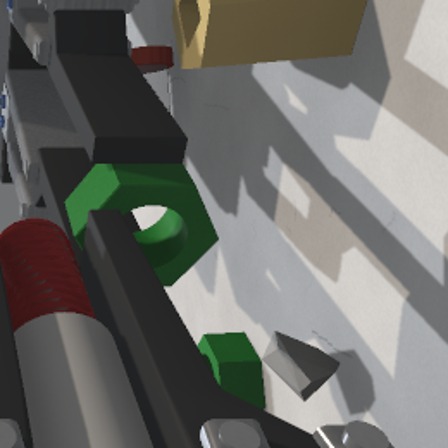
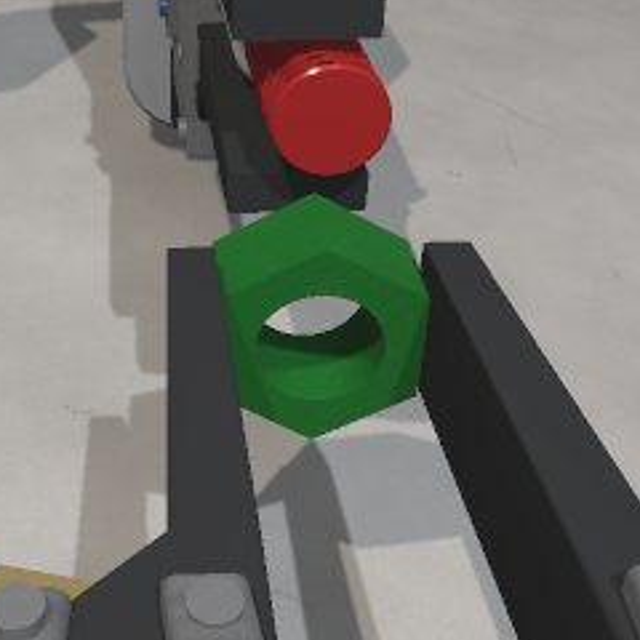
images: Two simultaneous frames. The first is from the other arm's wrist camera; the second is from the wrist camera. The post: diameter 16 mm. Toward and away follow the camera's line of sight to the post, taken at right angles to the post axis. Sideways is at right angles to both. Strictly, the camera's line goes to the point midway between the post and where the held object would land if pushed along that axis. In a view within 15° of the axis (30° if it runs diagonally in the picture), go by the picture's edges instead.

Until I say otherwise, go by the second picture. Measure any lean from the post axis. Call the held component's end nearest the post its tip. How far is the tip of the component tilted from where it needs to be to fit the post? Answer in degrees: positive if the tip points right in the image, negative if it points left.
+3°

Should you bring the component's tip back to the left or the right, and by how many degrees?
The left, 3°

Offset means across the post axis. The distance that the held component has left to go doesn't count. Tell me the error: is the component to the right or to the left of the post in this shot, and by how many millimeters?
To the left, 10.0 millimeters

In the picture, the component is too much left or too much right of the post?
Too much left

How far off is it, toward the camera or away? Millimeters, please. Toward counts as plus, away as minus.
-21.6 mm
